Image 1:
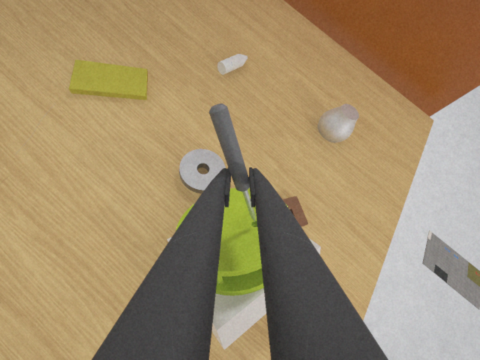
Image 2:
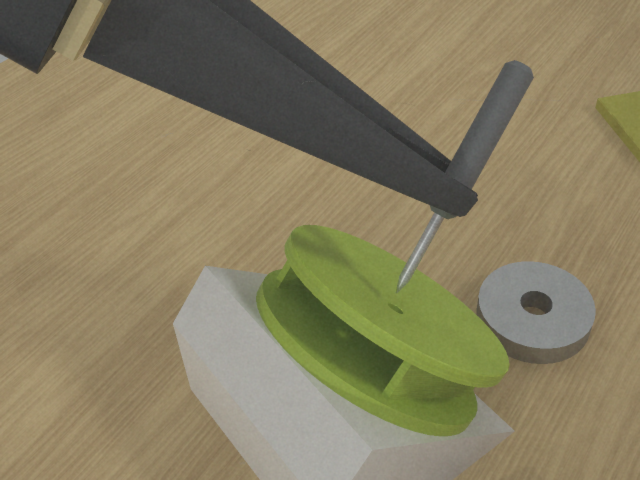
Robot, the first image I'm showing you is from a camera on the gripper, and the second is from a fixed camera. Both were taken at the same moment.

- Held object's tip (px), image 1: (254, 221)
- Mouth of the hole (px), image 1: (255, 223)
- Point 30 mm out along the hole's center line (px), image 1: (251, 191)
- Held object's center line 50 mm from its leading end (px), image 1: (235, 163)
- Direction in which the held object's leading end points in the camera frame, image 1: [0.27, 0.82, 0.51]
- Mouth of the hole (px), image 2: (395, 308)
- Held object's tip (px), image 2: (396, 293)
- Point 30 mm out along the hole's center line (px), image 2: (442, 235)
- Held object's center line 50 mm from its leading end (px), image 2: (468, 162)
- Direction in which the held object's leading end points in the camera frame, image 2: [-0.46, 0.87, 0.14]
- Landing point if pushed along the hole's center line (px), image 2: (388, 304)
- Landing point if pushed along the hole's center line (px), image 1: (255, 226)

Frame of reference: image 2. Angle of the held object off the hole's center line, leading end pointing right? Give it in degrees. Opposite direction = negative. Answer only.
4

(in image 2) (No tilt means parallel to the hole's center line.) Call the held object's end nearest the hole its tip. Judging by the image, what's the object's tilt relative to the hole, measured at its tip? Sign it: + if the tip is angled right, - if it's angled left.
4°

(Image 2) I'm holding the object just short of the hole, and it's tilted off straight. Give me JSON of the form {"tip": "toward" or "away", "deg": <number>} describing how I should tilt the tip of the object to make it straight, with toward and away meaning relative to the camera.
{"tip": "away", "deg": 7}

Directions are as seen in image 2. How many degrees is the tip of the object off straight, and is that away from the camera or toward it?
7°, toward the camera

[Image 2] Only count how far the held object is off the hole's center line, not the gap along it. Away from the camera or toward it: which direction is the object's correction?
Away from the camera.

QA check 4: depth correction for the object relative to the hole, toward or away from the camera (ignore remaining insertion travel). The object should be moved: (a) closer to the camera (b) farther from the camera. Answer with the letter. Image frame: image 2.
b
